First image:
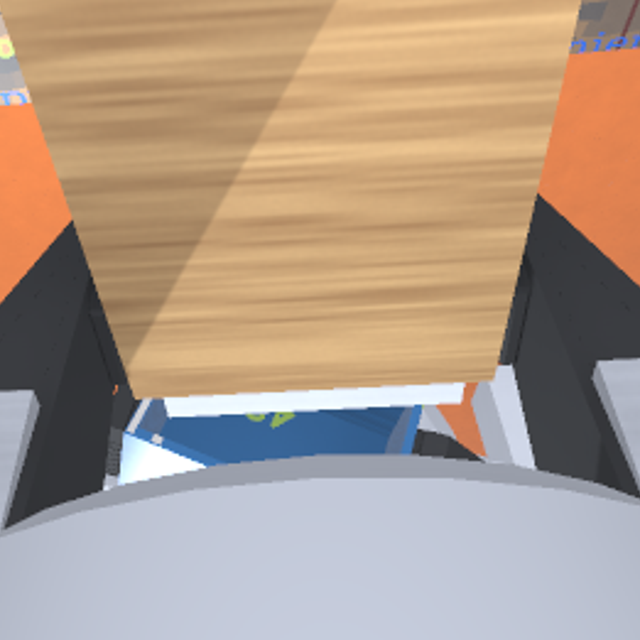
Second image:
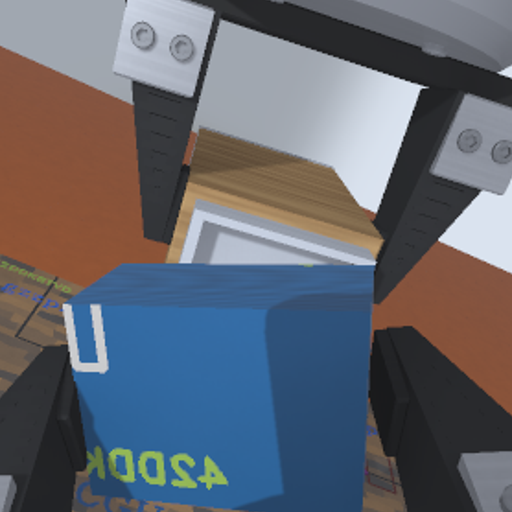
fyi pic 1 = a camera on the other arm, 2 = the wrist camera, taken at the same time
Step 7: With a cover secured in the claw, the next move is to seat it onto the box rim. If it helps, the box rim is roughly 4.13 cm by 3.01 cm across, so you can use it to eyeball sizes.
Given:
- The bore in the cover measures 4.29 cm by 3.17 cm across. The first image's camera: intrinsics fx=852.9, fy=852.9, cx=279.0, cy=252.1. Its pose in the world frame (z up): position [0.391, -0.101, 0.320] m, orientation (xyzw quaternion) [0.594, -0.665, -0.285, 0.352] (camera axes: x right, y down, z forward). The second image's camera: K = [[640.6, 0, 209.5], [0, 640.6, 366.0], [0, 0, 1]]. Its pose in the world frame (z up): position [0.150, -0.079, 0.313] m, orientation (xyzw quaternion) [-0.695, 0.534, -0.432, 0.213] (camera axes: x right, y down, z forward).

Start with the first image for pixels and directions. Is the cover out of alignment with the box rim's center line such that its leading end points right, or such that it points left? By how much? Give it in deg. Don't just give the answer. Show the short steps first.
Leading end at (287, 401)
20 mm back along its center line: (268, 457)
If it were straight, that would be at (293, 456)
The difference has a component of 25.0 px left
At about 5.15 px/mm, that's 25.0 / 5.15 = 4.9 mm
Its rear end leans asin(4.9 / 20) = 14° that way, so its leading end points right
Answer: 14° right

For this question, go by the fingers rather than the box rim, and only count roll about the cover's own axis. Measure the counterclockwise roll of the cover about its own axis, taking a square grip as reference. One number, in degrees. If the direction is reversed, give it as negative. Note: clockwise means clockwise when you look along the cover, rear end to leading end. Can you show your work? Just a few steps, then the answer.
Across its leading end, its midline runs from (167, 353) to (411, 451)
Square in the fingers, that would run from (167, 353) to (411, 451)
So it's rolled about 0°
Answer: 0

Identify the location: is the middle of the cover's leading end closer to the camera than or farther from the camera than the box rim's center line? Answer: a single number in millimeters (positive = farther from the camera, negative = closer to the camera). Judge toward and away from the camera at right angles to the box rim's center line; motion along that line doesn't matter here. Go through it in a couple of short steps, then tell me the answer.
The first image: leading end at (287, 401), box rim at (309, 324)
The second image: leading end at (245, 353), box rim at (265, 298)
Let g be the gap along the axis, d the offset away from the first image's camera, and s the offset to the right in the first image
s ≈ -4.5 mm
In the first image it looks 13.3 mm out along the axis: 0.6 g - 0.8 d - 0.02 s = 13.3
In the second image it looks 9.9 mm out along the axis: 0.39 g + 0.82 d + 0.43 s = 9.9
Solving: g = 25.2 mm, d = 2.4 mm
Answer: 2.4

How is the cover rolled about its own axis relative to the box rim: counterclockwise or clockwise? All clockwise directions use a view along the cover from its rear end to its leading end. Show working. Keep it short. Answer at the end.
Across its leading end, its midline runs from (167, 353) to (411, 451)
Matched to the box rim, that would run from (156, 390) to (413, 412)
So it's rolled about 20° counterclockwise
Answer: Counterclockwise

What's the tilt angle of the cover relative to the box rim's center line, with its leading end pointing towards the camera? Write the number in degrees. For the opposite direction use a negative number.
0
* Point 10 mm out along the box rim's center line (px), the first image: (311, 362)
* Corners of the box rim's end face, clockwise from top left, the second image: (194, 208), (376, 262), (326, 376), (160, 331)
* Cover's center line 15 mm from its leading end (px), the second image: (228, 386)
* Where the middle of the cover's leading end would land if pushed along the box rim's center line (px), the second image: (242, 301)
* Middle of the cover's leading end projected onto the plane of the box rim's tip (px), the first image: (279, 314)

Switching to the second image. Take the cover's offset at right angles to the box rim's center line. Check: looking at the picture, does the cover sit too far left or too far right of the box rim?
Too far left

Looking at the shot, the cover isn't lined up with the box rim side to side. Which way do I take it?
Right

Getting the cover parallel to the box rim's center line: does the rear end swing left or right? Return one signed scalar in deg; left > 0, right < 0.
-13

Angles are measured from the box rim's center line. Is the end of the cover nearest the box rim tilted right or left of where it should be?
right
